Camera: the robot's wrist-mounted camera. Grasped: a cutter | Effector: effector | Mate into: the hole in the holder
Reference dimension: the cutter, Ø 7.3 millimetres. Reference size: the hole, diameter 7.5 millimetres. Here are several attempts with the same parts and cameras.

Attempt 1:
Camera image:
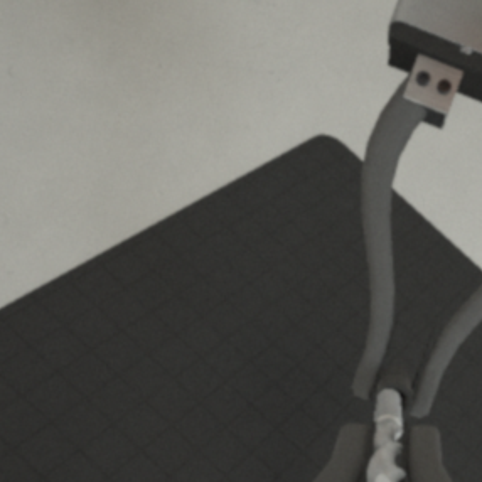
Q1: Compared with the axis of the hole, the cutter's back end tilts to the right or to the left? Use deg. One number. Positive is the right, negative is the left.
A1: 0.0

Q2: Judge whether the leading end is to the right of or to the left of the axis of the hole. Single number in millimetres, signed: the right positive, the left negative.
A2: -1.9
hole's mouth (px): (394, 402)

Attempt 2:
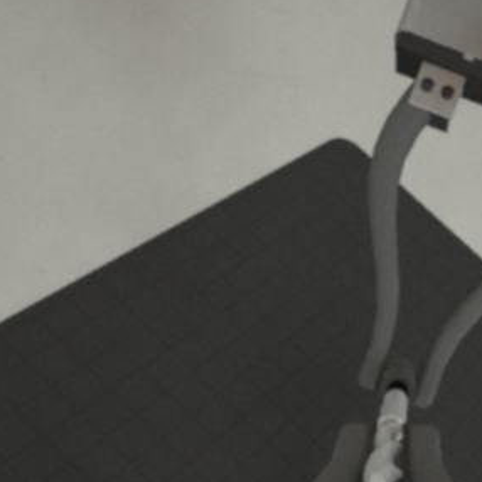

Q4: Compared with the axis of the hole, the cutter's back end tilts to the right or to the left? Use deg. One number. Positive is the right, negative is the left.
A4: 0.0

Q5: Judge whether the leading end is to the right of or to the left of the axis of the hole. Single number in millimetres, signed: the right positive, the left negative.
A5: 0.0
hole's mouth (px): (397, 391)

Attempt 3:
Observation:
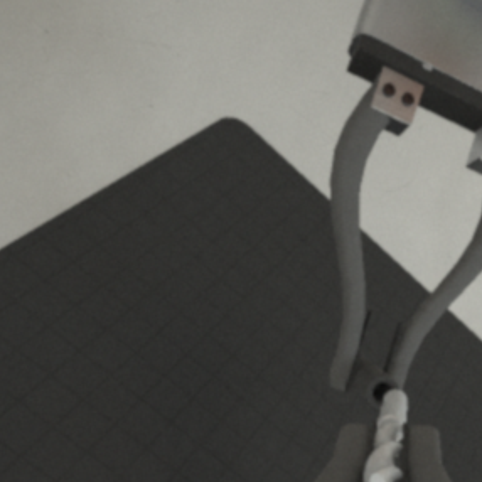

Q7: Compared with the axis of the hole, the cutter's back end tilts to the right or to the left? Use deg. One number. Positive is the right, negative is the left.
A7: -16.5

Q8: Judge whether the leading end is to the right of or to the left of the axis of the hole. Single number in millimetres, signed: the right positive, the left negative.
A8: -2.2
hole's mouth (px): (383, 393)

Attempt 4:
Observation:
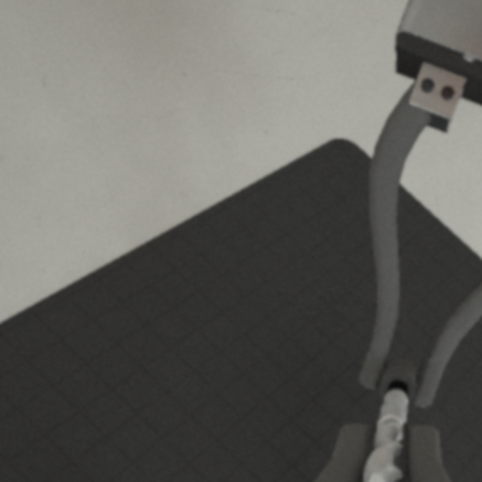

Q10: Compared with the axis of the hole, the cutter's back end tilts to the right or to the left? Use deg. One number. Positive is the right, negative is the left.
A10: -0.1

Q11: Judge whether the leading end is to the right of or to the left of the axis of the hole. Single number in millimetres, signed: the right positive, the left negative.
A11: 0.0
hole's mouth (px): (397, 390)

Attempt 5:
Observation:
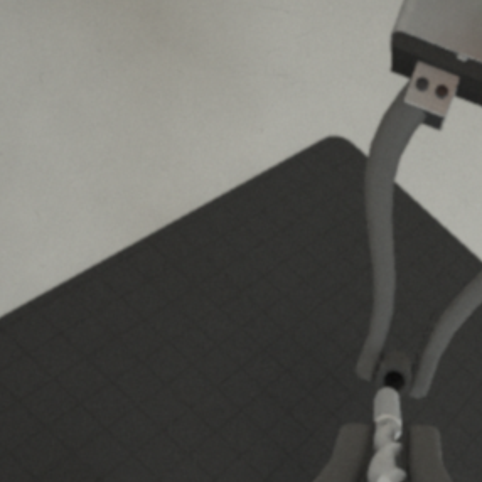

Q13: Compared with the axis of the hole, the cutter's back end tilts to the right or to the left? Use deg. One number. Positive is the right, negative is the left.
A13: 1.9

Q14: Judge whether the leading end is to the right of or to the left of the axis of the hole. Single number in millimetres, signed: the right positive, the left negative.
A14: -1.5
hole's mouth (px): (393, 381)
